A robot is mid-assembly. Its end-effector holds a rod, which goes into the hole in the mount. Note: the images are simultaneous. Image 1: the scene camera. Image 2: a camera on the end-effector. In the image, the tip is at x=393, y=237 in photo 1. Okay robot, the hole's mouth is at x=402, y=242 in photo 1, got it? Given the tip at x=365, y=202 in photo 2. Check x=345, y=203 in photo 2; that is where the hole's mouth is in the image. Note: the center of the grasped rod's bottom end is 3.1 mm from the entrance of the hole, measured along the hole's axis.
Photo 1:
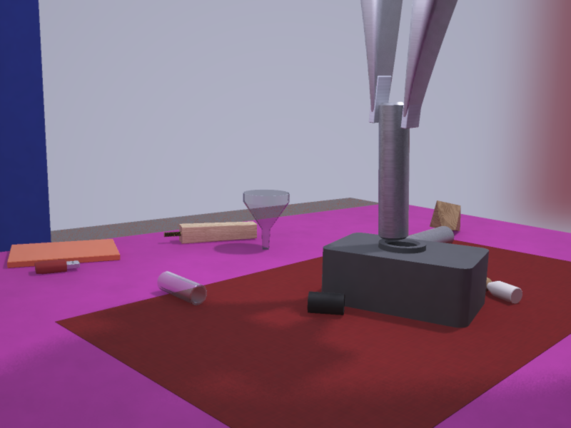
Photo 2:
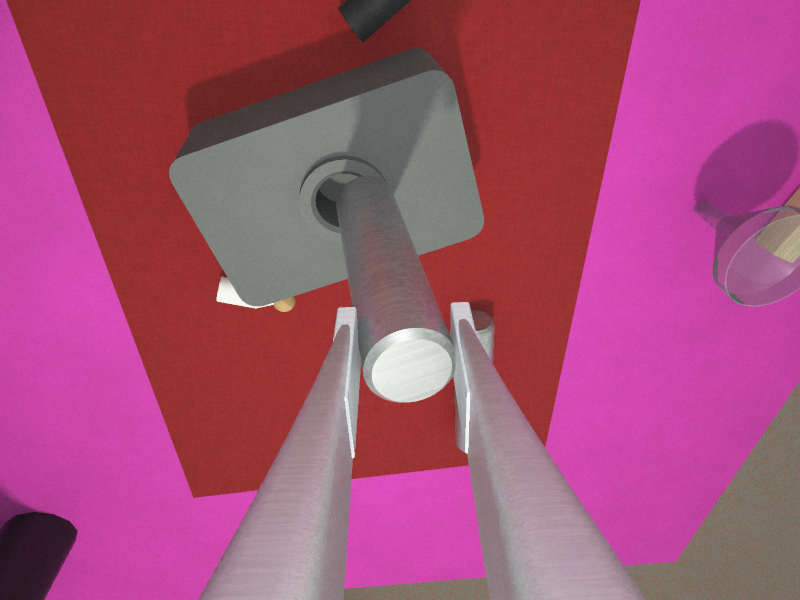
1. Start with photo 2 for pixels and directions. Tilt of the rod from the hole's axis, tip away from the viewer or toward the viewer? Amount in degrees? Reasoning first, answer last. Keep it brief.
If it were straight, the rod would be seen about 25° from end-on
It's seen about 23° from end-on
Its back end leans 25 - 23 = 2° toward the viewer, so its tip points away from the viewer
Answer: away, 2°

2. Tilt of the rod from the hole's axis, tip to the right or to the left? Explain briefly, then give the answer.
Tip at x=365, y=202
50 mm back along its center line: x=380, y=258
If it were straight, that would be at x=376, y=262
The difference has a component of 4.7 px to the right
At about 2.84 px/mm, that's 4.7 / 2.84 = 1.7 mm
Its back end leans asin(1.7 / 50) = 2° that way, so its tip points to the left
Answer: left
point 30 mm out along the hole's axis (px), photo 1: x=404, y=207
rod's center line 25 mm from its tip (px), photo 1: x=393, y=208
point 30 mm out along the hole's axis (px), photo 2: x=349, y=236
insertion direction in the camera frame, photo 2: [-0.13, -0.57, 0.81]
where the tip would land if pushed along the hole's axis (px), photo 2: x=364, y=199
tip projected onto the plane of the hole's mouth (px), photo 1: x=393, y=241
